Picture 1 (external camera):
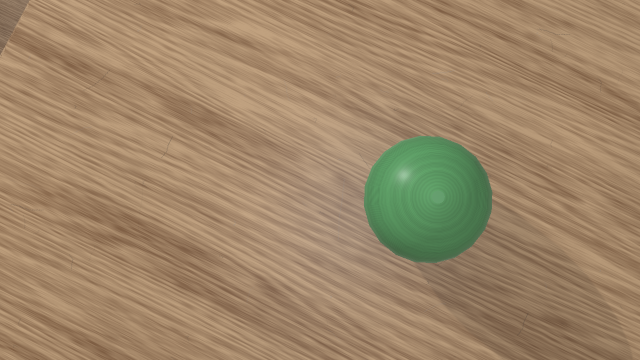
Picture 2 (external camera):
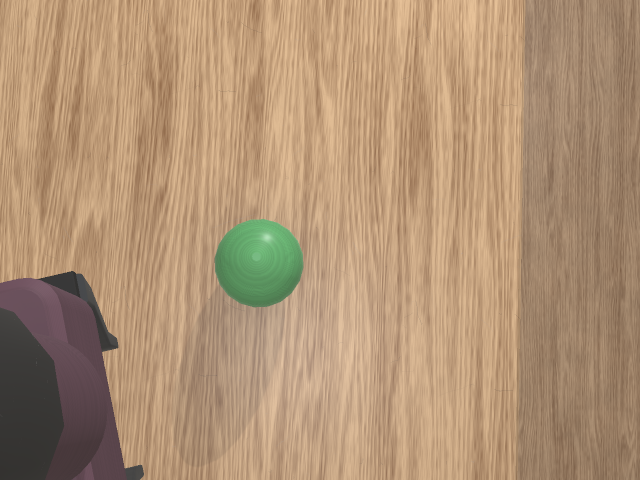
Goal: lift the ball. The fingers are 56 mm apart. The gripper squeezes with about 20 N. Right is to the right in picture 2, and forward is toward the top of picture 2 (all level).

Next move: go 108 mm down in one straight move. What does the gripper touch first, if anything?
Nothing
